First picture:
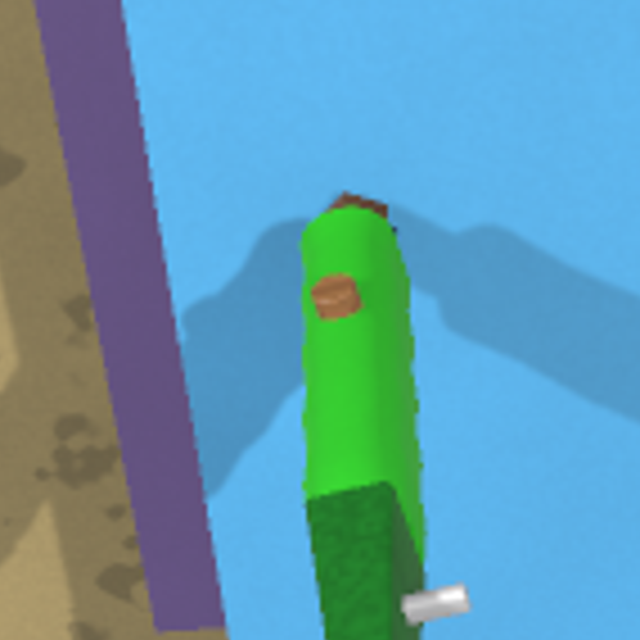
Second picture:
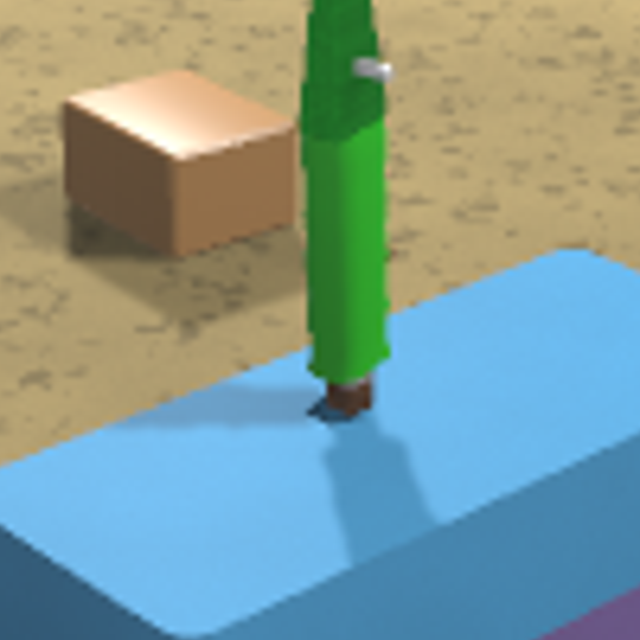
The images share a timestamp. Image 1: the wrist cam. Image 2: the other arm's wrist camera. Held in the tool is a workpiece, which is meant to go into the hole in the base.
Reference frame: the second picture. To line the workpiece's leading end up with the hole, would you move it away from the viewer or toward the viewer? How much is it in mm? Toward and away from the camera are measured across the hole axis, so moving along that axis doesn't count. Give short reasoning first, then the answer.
The second picture: leading end at (350, 403), hole at (334, 411)
The first picture: leading end at (354, 221), hole at (354, 245)
Let g be the gap along the axis, d the offset away from the second picture's camera, and s the offset to the right in the second picture
s ≈ 1.8 mm
In the second picture it looks 1.0 mm out along the axis: 0.89 g + 0.46 d = 1.0
In the first picture it looks 0.0 mm across the axis (right is positive): -0.8 d + 0.6 s = 0.0
Solving: g = 0.4 mm, d = 1.4 mm
So: toward, 1.4 mm

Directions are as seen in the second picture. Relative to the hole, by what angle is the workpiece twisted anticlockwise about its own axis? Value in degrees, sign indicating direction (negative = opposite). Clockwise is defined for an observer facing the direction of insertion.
10

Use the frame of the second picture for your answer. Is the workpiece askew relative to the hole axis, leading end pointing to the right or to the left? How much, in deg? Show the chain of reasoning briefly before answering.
Leading end at (350, 403)
30 mm back along its center line: (344, 165)
If it were straight, that would be at (355, 157)
The difference has a component of 11.1 px to the left
At about 9.18 px/mm, that's 11.1 / 9.18 = 1.2 mm
Its back end leans asin(1.2 / 30) = 2° that way, so its leading end points to the right
So: right, 2°

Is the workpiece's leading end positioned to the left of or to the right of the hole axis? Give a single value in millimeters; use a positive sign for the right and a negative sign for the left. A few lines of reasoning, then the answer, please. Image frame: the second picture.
Leading end at (350, 403), hole at (334, 411)
Gap along the axis ≈ 0.4 mm
Pushed straight in, it lands at (350, 405)
Its miss has a component of 15.5 px to the right
Scale that way ≈ 8.58 px/mm
Offset = 15.5 / 8.58 = 1.8 mm
So: 1.8

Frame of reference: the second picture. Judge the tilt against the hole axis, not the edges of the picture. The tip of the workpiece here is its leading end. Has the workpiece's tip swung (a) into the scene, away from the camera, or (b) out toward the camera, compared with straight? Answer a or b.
a
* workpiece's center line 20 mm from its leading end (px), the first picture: (360, 392)
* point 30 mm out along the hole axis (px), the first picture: (349, 487)
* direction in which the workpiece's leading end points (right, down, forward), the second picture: [0.02, 0.78, 0.63]
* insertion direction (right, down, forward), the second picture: [-0.02, 0.82, 0.57]
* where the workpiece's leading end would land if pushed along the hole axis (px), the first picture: (354, 219)

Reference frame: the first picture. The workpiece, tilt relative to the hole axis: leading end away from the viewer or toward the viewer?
toward

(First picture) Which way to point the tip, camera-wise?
Away from the camera.
